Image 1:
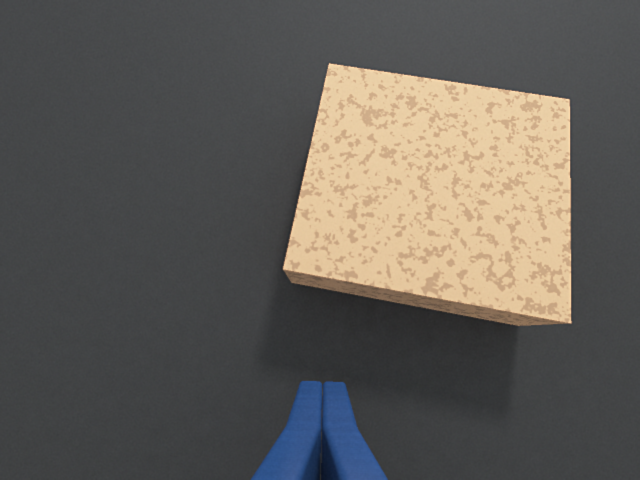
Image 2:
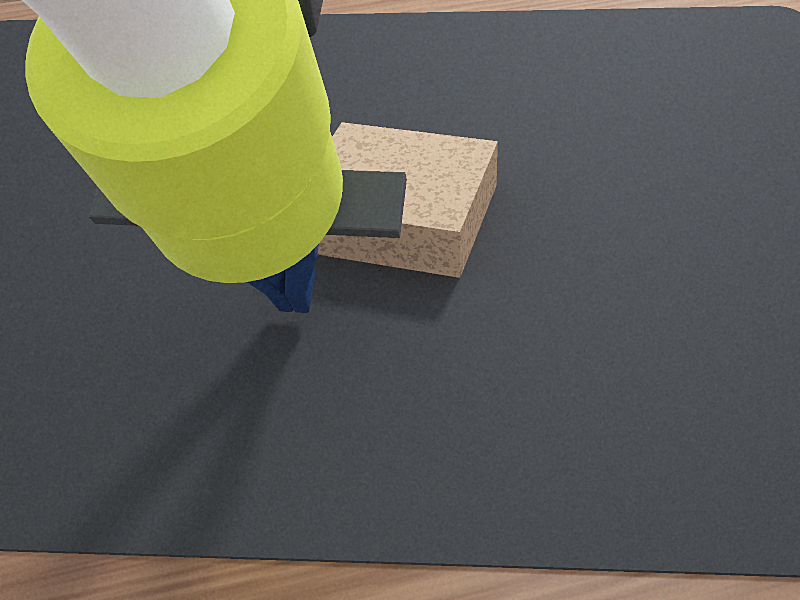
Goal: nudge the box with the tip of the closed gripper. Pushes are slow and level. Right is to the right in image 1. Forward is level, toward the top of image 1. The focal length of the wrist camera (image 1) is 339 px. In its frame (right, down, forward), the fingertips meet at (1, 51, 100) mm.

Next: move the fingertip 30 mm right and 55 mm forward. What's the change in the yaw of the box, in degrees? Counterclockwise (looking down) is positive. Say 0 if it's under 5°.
0

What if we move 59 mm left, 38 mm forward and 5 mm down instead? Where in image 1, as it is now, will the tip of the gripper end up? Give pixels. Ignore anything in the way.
(147, 284)
